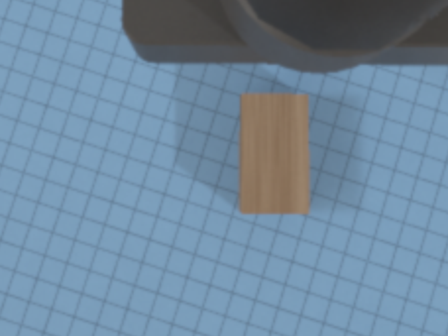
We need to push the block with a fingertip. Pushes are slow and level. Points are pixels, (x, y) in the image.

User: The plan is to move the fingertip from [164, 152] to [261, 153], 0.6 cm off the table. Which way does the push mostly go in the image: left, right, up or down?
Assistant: right

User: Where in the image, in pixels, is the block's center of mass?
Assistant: [272, 153]

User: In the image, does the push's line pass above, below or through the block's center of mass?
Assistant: Through it

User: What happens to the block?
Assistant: It slides along with almost no turn.
